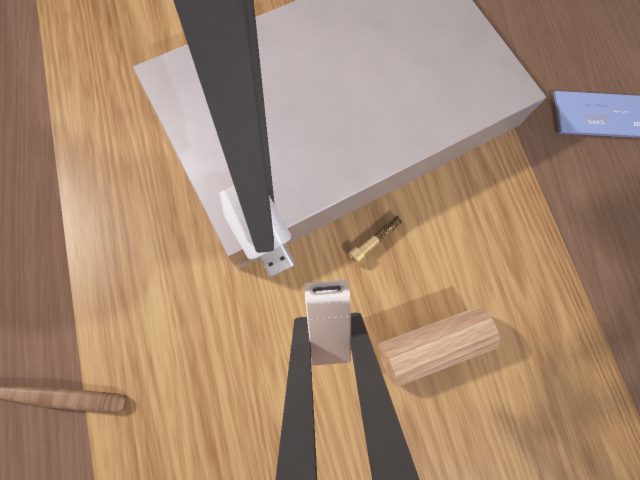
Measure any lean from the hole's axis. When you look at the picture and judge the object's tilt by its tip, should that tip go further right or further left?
The tip should go further left.

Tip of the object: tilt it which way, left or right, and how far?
23° to the left

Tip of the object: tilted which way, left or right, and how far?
23° to the right

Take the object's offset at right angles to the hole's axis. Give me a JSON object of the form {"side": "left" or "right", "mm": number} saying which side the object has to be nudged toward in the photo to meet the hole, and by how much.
{"side": "right", "mm": 11.9}

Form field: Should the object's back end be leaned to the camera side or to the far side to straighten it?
The back end should be leaned 25° to the camera side.
